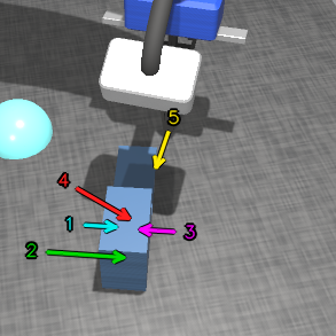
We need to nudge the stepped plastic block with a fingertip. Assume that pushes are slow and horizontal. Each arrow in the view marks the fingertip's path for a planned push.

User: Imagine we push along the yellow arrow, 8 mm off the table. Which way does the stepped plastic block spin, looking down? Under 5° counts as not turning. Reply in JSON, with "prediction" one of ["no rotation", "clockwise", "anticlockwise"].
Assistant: {"prediction": "no rotation"}
